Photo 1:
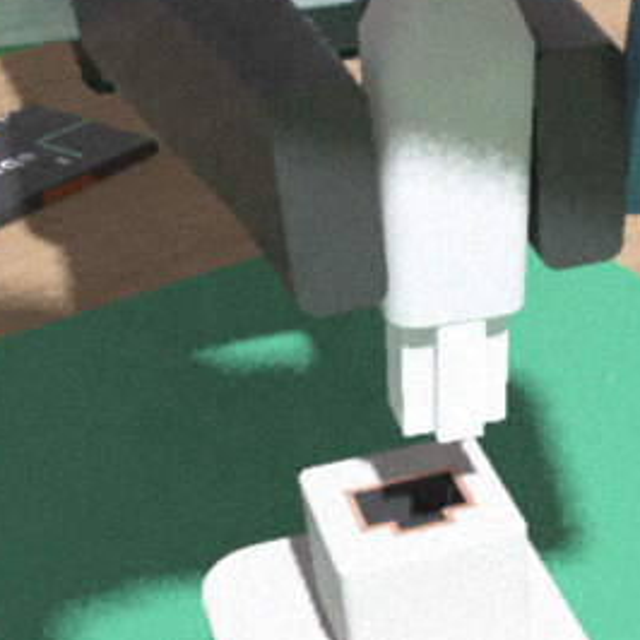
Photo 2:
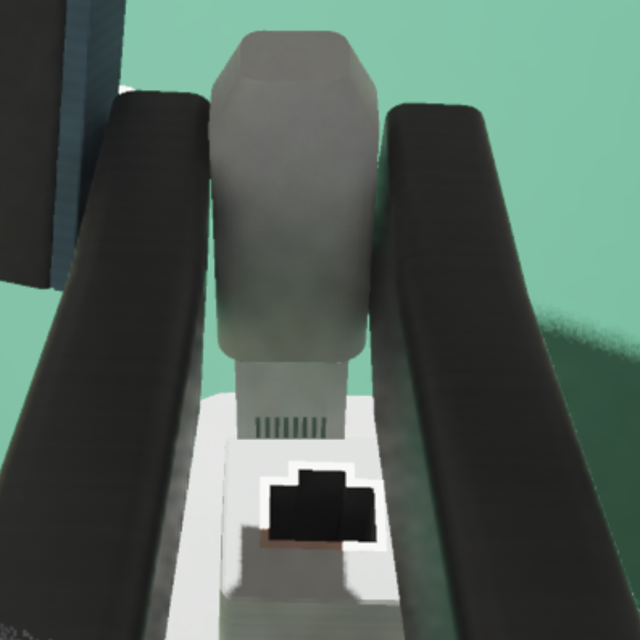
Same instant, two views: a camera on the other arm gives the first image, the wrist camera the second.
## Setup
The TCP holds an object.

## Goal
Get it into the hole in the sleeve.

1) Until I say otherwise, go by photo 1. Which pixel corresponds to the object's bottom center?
(446, 411)

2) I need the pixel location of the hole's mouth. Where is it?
(409, 498)

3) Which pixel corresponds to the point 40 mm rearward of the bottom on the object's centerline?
(446, 64)

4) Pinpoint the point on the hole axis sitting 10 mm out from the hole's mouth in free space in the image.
(401, 428)

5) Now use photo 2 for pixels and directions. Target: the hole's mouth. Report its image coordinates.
(322, 513)

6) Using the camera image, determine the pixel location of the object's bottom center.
(290, 416)

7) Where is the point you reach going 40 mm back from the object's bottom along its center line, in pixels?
(293, 134)

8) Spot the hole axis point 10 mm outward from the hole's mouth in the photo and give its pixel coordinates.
(329, 465)

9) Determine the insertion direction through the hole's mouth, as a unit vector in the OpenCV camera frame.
[-0.06, 0.66, 0.75]

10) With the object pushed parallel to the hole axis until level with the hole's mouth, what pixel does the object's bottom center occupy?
(283, 483)

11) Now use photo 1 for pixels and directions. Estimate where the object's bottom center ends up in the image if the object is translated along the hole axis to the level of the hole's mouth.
(454, 507)

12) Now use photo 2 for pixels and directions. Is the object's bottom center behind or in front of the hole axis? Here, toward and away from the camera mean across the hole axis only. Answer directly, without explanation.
behind

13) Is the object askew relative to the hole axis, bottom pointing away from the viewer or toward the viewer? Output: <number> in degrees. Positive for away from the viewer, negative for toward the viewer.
-4

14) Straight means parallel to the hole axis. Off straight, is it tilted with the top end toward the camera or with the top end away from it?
Top away

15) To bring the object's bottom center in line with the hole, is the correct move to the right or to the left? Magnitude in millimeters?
right, 4.9 mm

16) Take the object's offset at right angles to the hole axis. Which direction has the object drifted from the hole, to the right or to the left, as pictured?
It has drifted to the left.

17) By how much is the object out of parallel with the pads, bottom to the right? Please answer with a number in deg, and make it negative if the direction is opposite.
3

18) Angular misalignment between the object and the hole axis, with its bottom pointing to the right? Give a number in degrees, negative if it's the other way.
4

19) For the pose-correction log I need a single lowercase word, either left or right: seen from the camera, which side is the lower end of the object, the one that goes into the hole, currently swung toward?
right

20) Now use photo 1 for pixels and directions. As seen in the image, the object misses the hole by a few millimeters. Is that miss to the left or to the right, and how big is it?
To the right, 5.2 mm

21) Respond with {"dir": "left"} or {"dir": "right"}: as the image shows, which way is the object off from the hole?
{"dir": "right"}
